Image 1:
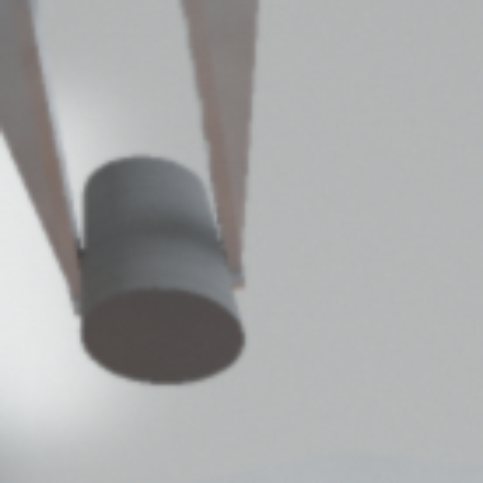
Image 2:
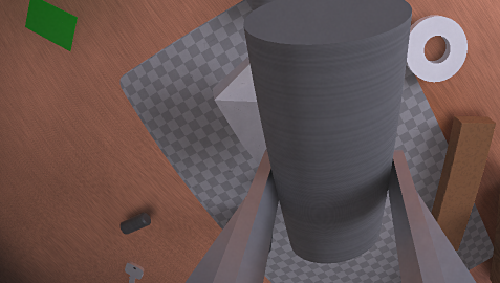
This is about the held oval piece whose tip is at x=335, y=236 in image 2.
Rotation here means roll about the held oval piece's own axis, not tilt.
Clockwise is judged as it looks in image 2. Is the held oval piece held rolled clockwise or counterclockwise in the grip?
Counterclockwise
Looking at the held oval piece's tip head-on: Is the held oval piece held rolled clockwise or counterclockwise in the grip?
Clockwise
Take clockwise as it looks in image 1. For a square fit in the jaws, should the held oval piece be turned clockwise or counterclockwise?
Counterclockwise
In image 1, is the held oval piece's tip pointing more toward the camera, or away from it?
Toward
